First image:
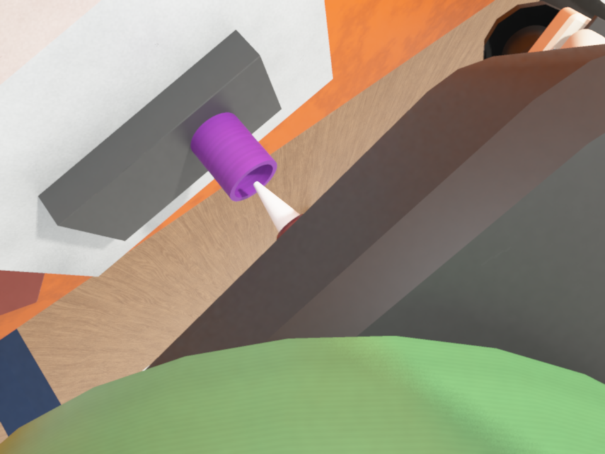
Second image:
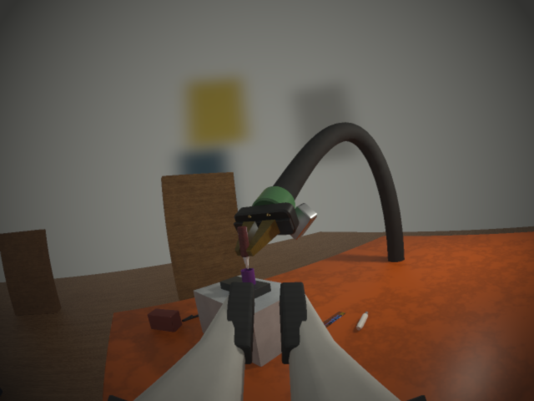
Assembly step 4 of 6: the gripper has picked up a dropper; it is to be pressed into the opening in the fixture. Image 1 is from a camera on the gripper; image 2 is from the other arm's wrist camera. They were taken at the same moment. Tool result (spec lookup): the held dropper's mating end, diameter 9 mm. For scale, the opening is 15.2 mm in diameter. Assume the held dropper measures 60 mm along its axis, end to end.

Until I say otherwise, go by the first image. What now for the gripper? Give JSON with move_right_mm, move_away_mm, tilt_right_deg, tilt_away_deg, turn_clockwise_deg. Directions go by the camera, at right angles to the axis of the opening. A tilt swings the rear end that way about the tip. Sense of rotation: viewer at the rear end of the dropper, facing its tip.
{"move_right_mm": 0.1, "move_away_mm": 0.9, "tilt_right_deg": 0, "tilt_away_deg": 0, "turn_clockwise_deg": 0}
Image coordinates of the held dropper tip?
(255, 183)
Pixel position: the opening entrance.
(254, 181)
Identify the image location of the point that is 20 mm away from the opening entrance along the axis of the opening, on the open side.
(292, 227)
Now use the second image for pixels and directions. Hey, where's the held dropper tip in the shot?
(247, 268)
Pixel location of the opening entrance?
(247, 269)
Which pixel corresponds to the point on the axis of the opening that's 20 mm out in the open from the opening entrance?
(245, 256)
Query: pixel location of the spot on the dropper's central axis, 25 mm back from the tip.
(245, 251)
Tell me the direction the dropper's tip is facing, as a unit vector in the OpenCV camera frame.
[0.12, 0.99, -0.03]
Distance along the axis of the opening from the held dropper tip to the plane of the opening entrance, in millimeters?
1 mm
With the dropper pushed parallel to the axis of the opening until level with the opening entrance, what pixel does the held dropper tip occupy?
(247, 269)
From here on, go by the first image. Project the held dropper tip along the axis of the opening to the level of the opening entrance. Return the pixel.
(253, 180)
